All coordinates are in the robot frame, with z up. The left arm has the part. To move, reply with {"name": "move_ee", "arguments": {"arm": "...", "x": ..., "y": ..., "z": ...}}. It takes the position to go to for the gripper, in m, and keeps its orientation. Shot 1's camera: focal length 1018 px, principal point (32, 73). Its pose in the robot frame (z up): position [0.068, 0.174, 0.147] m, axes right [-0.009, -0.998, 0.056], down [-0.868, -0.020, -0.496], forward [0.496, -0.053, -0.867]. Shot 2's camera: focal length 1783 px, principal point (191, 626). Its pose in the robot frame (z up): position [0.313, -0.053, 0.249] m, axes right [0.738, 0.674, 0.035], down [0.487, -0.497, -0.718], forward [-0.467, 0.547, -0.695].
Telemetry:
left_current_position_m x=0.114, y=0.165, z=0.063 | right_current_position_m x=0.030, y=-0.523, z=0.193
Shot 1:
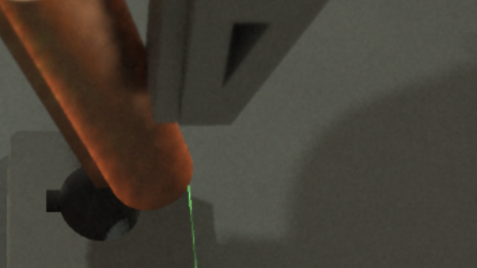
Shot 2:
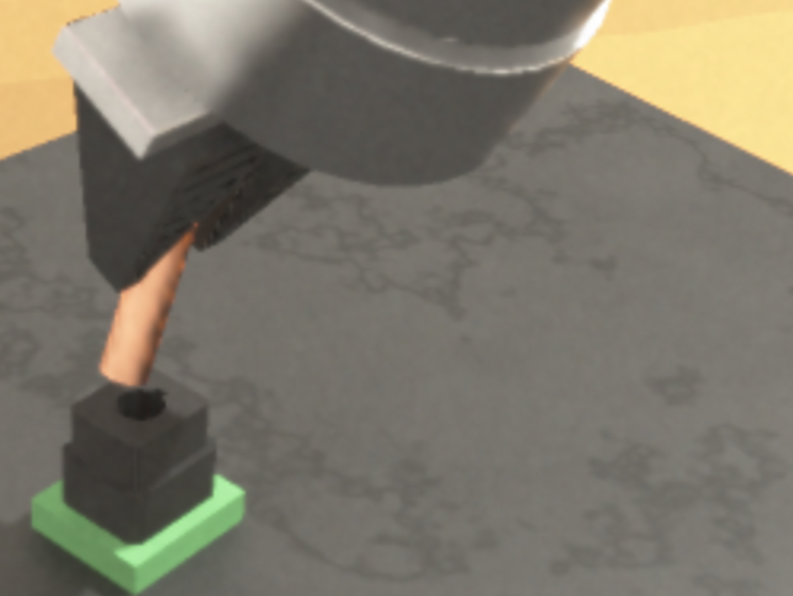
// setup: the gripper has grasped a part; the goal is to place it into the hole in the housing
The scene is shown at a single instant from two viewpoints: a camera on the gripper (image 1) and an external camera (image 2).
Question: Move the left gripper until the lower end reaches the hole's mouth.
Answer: {"name": "move_ee", "arguments": {"arm": "left", "x": 0.114, "y": 0.170, "z": 0.053}}
